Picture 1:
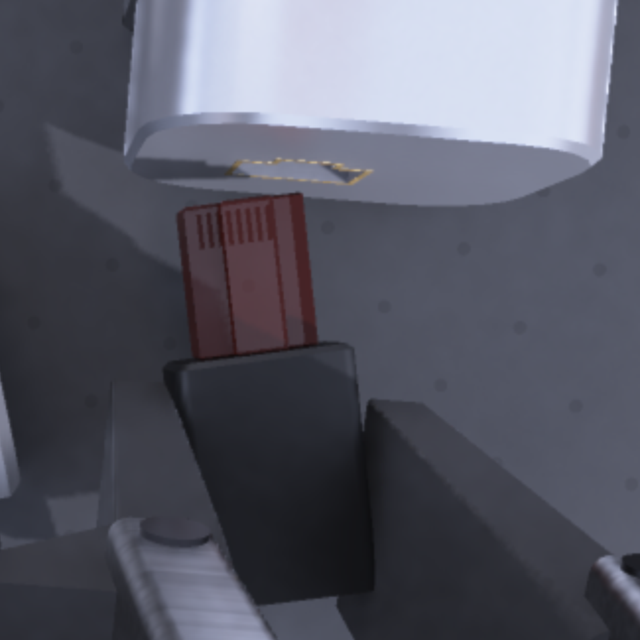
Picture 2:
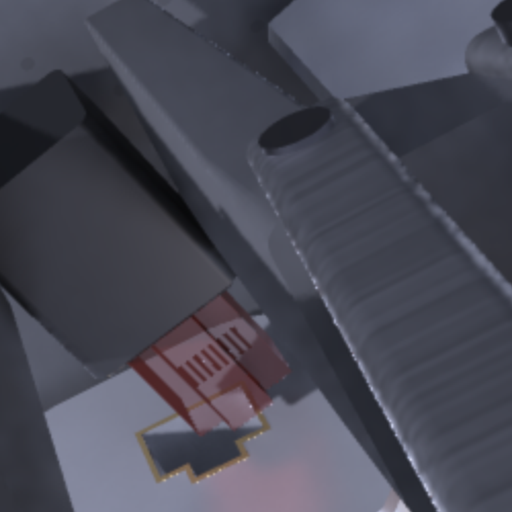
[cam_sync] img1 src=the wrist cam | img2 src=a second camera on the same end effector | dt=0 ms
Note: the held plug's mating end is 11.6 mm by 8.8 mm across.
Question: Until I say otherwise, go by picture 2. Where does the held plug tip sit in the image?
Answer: [236, 387]
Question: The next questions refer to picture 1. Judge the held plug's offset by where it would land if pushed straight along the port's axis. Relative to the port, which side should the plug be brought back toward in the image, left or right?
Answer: Right
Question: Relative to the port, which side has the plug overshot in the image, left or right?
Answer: Left
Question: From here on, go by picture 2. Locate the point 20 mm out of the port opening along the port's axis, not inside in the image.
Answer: [126, 304]
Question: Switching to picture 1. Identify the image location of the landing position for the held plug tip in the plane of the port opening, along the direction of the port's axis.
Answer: [240, 168]
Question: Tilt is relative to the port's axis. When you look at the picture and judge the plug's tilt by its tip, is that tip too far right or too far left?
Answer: The tip is too far left.
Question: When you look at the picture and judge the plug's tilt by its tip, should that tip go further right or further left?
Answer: The tip should go further right.
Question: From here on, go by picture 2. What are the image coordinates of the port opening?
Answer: [200, 431]
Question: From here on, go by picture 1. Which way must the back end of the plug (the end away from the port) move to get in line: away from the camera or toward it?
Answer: Toward it
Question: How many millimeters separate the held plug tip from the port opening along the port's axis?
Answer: 3.4 mm
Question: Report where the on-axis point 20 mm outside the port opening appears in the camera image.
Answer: [278, 374]
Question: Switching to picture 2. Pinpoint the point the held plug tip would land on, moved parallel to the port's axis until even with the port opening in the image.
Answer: [248, 407]
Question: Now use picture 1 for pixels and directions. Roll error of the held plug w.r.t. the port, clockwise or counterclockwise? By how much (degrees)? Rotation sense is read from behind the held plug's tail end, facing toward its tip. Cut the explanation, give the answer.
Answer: Counterclockwise, 1°
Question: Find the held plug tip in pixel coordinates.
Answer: [237, 202]
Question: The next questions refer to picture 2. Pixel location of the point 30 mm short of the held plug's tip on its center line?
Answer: [63, 208]
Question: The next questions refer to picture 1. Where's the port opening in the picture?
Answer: [296, 172]
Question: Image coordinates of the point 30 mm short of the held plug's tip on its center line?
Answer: [270, 499]
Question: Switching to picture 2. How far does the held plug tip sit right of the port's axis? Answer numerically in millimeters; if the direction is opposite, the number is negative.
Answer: +5.6
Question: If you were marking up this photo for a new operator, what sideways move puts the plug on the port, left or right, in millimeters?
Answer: Left, 5.6 mm
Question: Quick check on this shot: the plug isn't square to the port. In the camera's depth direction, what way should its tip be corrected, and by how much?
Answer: Away from the camera, 4°
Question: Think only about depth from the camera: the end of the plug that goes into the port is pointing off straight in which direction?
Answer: Toward the camera
